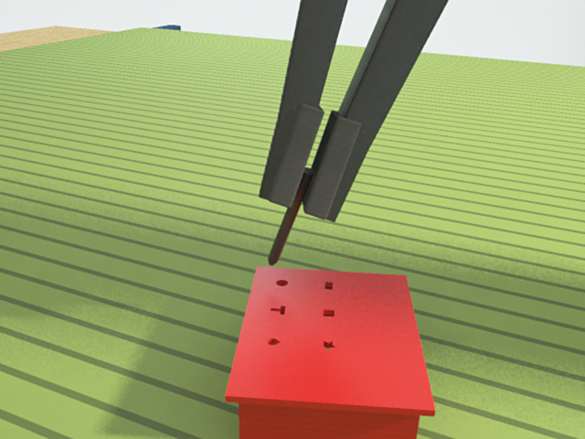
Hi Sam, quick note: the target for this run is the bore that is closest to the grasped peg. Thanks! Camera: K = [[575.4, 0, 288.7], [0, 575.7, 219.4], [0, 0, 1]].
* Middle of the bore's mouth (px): [282, 282]
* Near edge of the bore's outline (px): [282, 286]
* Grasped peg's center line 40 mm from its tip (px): [304, 179]
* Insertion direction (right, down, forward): [-0.02, 0.90, 0.43]
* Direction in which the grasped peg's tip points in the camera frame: [-0.30, 0.76, 0.58]
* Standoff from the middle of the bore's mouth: 7 mm
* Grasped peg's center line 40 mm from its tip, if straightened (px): [272, 164]
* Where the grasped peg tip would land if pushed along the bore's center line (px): [270, 280]
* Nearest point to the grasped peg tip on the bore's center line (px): [282, 266]

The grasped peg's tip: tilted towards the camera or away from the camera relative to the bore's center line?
Away

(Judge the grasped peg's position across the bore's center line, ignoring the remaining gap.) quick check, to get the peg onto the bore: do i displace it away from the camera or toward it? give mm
toward the camera, 1 mm

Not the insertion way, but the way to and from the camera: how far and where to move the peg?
1 mm closer to the camera

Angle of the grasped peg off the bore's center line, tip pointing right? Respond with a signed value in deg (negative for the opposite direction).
-16

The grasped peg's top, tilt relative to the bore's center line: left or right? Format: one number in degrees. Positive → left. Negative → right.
-16
